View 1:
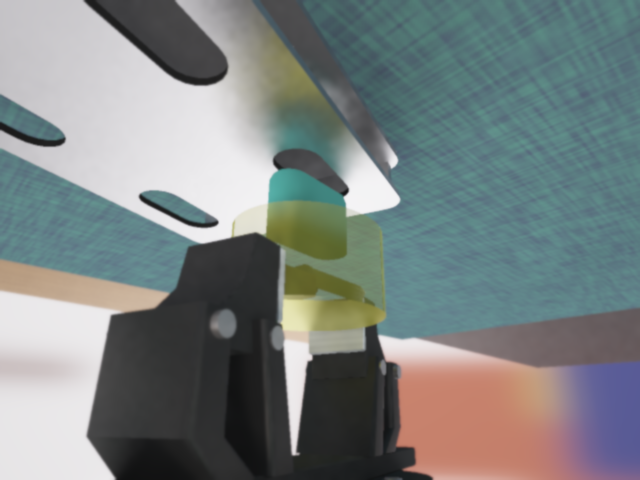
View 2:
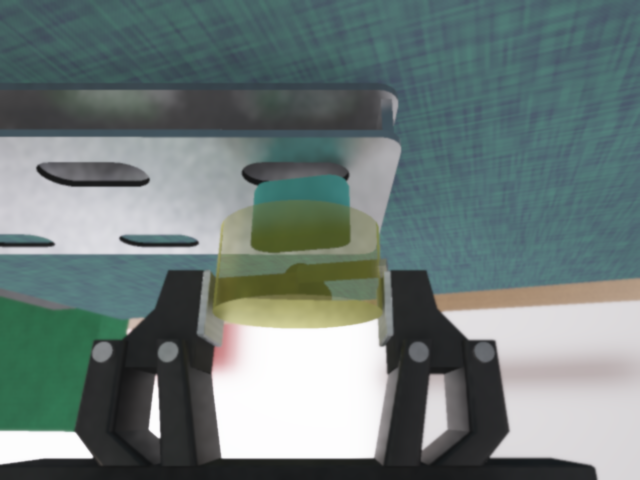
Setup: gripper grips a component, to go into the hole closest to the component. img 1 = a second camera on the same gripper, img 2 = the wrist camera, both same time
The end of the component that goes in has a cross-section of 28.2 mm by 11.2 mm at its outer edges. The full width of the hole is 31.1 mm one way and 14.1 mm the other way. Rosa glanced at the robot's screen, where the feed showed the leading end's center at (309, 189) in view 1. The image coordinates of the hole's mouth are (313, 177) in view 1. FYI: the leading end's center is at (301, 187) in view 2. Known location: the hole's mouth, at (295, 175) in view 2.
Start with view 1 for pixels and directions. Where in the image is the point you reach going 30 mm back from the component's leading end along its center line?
(307, 288)

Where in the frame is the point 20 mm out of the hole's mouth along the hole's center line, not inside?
(311, 241)

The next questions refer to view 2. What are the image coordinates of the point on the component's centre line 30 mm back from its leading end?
(298, 286)

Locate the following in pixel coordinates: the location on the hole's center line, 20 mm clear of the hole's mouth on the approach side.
(293, 239)

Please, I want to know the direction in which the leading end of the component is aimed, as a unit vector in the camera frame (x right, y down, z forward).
[0.00, -0.93, 0.36]

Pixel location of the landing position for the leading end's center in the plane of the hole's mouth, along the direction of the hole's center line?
(301, 178)

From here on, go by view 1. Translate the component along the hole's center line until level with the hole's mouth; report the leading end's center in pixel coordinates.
(309, 181)

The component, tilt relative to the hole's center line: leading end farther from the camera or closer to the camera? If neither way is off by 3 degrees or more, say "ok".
ok

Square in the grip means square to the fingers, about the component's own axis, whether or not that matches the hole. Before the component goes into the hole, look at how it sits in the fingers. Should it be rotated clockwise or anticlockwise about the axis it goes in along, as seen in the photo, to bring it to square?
It should be rotated clockwise.

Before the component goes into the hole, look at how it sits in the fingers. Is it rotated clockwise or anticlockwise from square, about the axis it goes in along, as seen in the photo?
It's rotated anticlockwise from square.

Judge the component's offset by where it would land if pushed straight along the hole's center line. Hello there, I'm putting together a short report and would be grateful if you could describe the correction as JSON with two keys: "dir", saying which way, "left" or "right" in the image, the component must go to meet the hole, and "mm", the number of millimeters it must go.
{"dir": "right", "mm": 0.9}

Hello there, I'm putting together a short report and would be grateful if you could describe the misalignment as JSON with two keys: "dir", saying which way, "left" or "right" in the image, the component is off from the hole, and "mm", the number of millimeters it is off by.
{"dir": "left", "mm": 0.9}

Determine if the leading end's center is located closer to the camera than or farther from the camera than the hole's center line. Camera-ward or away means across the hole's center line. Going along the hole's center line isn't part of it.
farther

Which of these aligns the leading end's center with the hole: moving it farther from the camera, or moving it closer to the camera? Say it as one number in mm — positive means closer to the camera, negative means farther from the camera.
+2.4

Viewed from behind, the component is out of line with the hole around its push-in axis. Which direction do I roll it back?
Clockwise

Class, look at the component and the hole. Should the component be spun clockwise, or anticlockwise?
clockwise
